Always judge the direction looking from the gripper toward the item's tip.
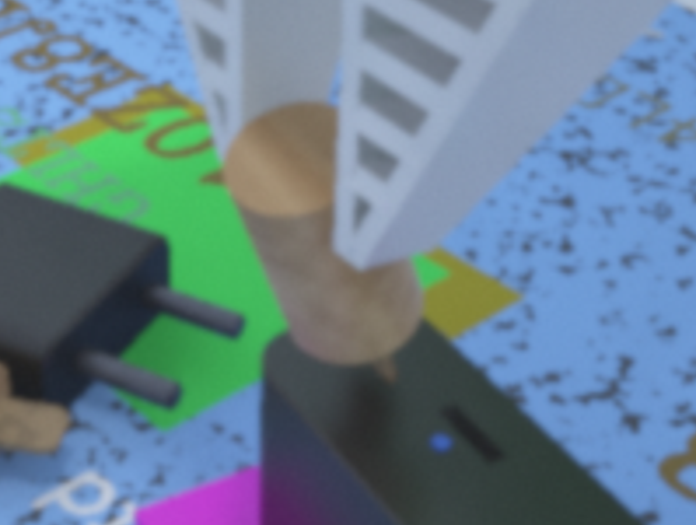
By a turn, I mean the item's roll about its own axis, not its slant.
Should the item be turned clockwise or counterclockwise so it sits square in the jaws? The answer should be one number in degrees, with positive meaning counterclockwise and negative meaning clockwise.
8
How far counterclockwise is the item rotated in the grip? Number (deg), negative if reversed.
-8
